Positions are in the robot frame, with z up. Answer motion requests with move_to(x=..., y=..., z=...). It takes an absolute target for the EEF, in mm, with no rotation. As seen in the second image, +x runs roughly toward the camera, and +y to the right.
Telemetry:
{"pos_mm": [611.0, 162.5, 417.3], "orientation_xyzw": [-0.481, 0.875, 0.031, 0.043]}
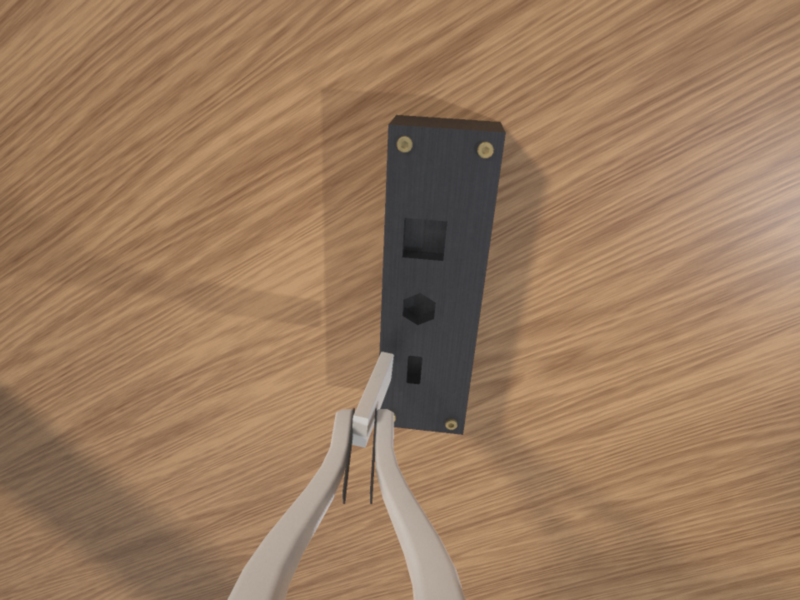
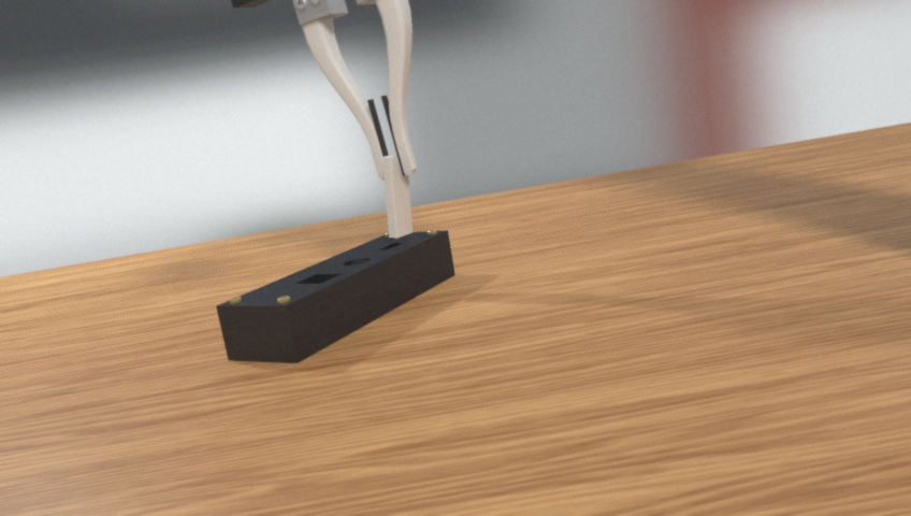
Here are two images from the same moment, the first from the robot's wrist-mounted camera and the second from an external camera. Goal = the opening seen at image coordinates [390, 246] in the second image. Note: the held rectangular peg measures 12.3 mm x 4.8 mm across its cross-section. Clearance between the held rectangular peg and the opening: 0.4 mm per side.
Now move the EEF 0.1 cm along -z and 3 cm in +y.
move_to(x=611.0, y=192.5, z=416.3)
